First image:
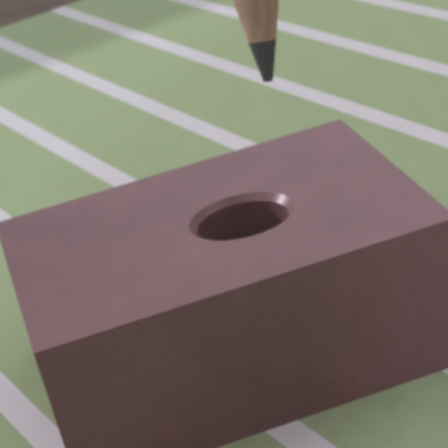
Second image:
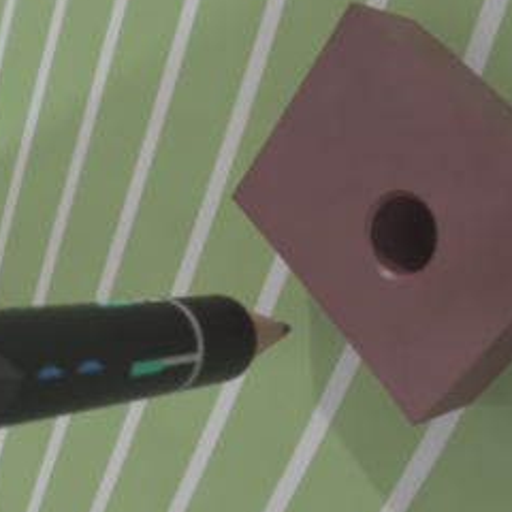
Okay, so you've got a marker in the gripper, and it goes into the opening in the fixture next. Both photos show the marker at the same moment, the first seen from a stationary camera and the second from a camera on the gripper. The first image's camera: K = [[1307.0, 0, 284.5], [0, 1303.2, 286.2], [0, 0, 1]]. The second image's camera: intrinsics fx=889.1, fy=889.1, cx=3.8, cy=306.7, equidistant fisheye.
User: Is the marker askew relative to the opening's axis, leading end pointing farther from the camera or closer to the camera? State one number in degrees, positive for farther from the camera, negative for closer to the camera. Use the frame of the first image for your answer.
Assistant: -11
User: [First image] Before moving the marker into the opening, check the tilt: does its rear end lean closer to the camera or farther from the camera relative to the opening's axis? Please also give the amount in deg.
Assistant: farther, 11 degrees
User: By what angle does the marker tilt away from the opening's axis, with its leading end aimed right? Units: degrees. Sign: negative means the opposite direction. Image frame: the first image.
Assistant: -4
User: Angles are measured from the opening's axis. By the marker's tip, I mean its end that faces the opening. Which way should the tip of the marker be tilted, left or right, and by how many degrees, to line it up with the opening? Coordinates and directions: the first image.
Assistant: Right, 4 degrees
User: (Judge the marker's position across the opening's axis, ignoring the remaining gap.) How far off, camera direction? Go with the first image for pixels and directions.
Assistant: 17.7 mm too close to the camera.
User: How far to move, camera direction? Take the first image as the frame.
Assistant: 17.7 mm away from the camera.
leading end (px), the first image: (268, 81)
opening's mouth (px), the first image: (241, 215)
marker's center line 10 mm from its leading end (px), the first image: (259, 22)
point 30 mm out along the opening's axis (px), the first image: (207, 69)
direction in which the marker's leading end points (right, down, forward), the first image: [0.14, 0.95, 0.28]
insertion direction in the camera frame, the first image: [0.19, 0.87, 0.46]
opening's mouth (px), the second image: (399, 235)
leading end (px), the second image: (288, 328)
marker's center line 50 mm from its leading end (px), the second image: (147, 348)
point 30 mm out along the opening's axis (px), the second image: (323, 240)
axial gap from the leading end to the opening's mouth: 31.1 mm
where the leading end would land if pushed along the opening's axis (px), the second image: (369, 314)
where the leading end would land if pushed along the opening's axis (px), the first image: (302, 242)
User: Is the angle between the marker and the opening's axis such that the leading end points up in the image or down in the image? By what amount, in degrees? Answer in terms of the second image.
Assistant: down, 2 degrees
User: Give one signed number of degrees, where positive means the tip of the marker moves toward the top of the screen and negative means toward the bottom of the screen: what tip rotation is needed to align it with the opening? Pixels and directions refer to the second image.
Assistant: 2
